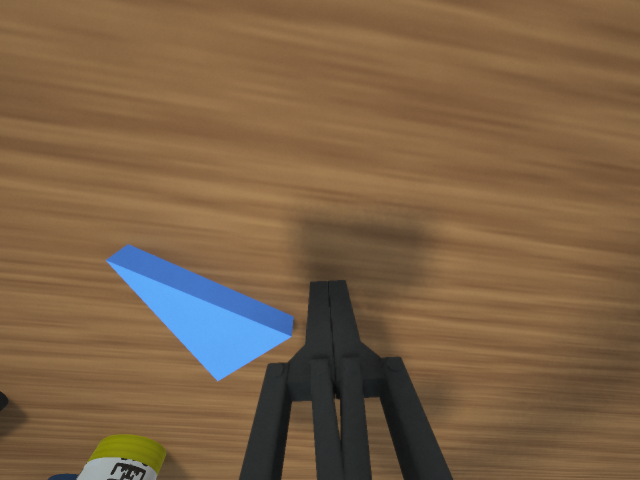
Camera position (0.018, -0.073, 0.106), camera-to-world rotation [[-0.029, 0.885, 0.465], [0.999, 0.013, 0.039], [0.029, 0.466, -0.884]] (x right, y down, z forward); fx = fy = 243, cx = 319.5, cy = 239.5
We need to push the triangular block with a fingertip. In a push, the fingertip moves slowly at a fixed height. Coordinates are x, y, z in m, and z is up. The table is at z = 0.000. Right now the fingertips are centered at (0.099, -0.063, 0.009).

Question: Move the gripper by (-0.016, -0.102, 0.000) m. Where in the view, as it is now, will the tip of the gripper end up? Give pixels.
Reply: (110, 263)

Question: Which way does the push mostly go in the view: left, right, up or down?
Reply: left

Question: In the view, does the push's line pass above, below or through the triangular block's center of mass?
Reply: Above it

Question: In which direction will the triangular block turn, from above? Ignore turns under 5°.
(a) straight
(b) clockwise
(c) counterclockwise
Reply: c
